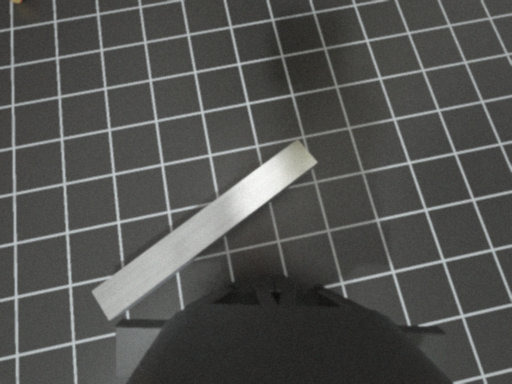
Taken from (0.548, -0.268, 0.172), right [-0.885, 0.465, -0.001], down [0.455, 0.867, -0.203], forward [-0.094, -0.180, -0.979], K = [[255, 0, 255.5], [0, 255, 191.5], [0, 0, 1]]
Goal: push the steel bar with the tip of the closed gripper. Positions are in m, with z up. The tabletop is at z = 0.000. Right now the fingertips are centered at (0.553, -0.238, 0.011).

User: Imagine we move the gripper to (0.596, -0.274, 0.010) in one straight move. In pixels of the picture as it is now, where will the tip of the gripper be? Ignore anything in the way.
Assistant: (180, 272)

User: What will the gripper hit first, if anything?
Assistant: The steel bar

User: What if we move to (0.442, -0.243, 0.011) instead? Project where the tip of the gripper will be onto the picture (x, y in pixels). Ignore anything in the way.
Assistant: (421, 200)

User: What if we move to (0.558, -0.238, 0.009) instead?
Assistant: (264, 297)
